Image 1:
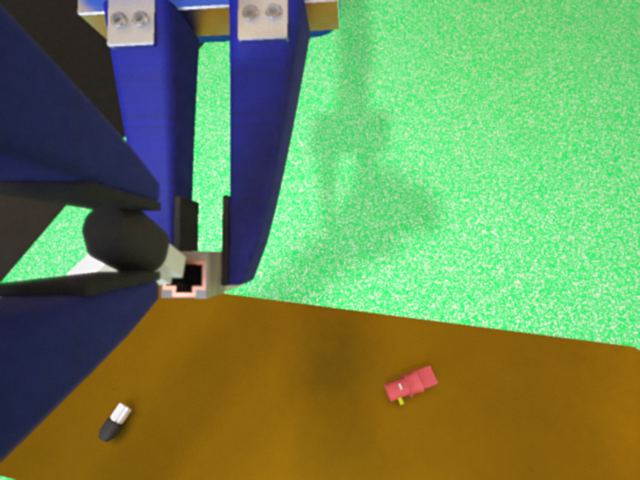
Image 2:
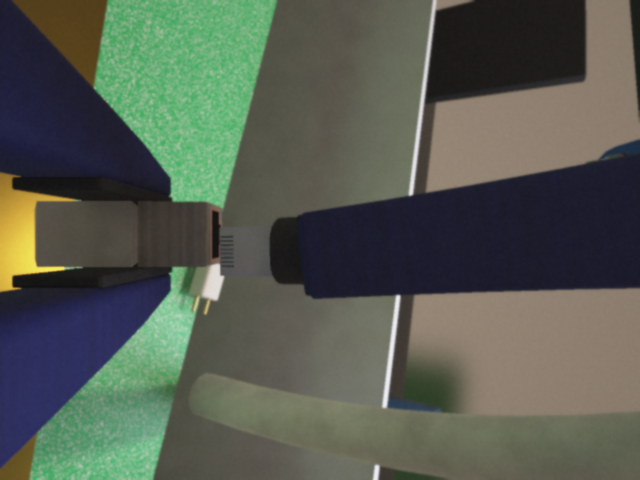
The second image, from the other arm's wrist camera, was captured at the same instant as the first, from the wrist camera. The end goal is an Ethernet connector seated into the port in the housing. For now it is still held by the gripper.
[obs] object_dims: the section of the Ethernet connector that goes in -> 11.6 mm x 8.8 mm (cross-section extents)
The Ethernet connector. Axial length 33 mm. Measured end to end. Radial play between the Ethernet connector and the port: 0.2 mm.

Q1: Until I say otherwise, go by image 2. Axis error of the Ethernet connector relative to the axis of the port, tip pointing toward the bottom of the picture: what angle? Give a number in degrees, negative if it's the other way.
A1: 1

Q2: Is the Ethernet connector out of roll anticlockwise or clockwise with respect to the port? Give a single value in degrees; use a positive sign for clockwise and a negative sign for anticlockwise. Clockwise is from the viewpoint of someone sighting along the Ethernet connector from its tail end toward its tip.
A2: 0

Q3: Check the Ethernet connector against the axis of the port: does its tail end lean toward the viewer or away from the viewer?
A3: Toward

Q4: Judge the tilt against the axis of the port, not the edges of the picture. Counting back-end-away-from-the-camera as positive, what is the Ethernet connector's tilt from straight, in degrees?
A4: -21 degrees

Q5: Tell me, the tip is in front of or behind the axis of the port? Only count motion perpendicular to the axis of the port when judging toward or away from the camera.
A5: In front

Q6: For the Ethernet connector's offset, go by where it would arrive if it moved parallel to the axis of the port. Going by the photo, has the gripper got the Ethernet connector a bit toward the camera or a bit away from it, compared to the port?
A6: A bit toward the camera, 2.7 mm.
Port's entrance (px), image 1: x=184, y=275
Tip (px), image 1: x=166, y=267
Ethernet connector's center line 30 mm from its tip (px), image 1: x=110, y=228
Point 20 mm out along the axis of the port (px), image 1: x=150, y=281
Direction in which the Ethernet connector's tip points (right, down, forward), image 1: [0.06, 0.37, 0.93]
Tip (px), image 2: x=226, y=251
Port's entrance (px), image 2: x=215, y=234
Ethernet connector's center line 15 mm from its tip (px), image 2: x=282, y=250
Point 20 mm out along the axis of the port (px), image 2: x=293, y=234
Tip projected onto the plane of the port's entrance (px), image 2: x=212, y=251
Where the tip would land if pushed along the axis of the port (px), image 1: x=171, y=266
